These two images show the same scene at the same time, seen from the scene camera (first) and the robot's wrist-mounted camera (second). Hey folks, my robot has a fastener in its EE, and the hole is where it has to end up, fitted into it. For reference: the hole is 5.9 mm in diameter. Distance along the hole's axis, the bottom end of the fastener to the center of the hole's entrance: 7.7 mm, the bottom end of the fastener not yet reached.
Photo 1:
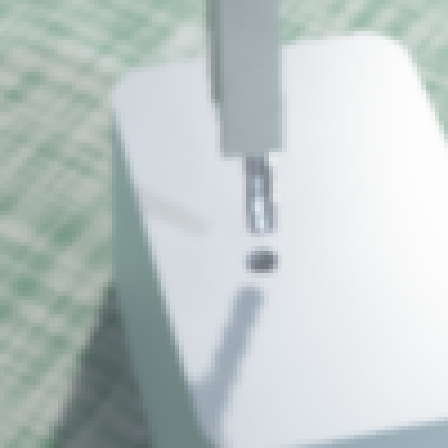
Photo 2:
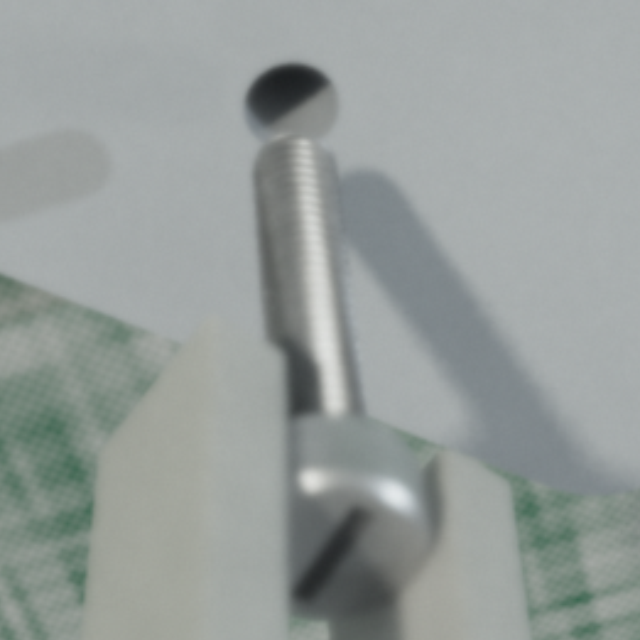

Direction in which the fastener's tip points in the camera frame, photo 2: [-0.08, -0.71, 0.70]
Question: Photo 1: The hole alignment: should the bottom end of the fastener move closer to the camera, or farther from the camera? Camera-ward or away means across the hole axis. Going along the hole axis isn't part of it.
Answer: Closer
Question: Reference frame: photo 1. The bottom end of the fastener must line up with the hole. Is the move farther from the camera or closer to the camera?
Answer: Closer
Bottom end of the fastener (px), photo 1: (262, 226)
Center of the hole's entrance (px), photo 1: (261, 261)
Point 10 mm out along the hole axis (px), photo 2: (308, 191)
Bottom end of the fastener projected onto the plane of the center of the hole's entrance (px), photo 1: (261, 258)
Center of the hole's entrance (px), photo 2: (291, 107)
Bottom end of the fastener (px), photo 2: (294, 166)
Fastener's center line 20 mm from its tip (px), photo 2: (314, 378)
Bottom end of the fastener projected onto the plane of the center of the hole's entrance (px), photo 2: (281, 102)
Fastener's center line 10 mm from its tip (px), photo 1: (260, 184)
